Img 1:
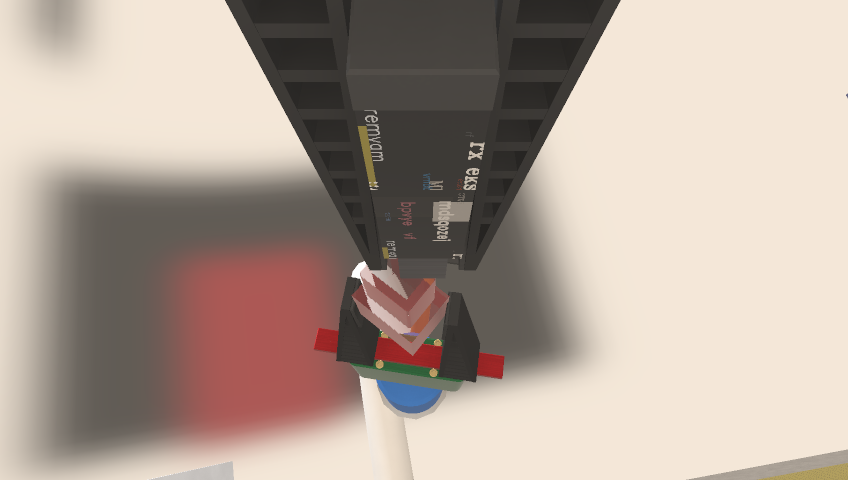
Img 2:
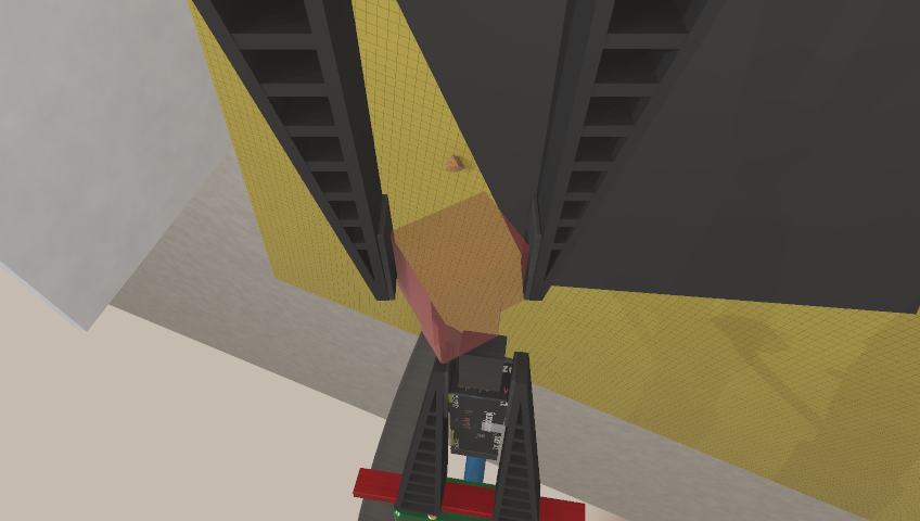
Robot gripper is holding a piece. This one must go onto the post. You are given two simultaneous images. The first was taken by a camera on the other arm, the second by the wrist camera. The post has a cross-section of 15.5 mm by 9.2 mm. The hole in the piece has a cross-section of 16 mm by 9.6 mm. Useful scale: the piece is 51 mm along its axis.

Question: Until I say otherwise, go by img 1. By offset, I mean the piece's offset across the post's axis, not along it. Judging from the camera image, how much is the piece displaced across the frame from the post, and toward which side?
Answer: 9 mm toward the left

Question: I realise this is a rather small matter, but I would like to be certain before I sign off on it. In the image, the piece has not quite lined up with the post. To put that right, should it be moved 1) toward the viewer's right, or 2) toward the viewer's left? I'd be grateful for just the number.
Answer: 1

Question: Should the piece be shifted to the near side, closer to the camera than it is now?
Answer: No

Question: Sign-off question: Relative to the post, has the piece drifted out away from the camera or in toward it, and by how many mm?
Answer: In toward the camera, 2 mm
